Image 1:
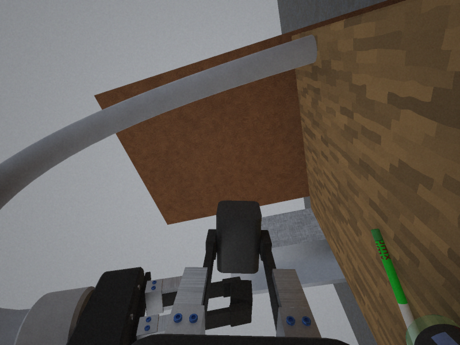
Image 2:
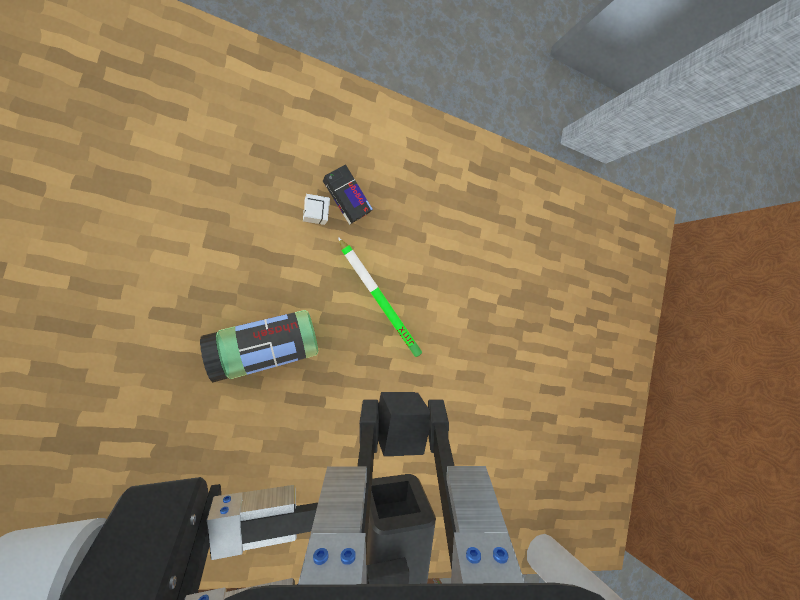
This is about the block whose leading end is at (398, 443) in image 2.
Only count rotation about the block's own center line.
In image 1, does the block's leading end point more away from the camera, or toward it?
Toward
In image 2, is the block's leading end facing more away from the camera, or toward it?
Away
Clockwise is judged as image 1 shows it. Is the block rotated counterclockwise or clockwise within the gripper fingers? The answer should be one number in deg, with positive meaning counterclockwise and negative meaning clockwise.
-15.7
